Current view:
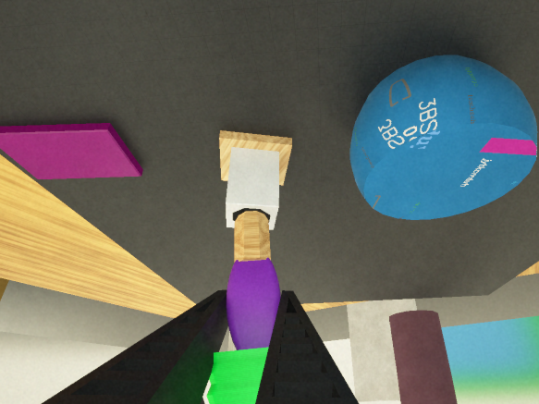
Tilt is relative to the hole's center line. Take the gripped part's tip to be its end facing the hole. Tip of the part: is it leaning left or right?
Left.
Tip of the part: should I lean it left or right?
Right.
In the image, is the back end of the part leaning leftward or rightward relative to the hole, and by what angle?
Rightward, 4°
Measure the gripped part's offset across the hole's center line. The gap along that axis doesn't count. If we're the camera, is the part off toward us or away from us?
toward us
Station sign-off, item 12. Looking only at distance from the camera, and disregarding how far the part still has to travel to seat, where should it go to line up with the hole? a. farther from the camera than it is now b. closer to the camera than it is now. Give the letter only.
a
